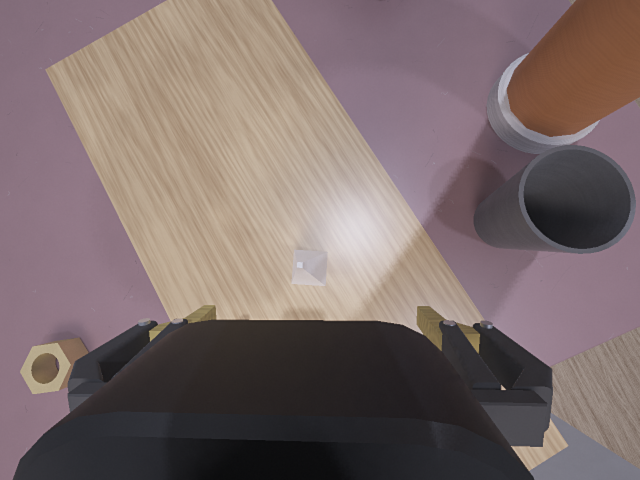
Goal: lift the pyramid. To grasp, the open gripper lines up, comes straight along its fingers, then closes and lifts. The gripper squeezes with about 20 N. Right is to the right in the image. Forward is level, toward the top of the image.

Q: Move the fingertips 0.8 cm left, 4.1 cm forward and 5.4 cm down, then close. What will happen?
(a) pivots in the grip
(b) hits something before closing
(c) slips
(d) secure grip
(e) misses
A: c

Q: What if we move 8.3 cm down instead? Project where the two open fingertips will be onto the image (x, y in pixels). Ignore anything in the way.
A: (258, 300) and (386, 300)

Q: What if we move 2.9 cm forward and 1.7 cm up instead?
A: (204, 259) and (424, 258)
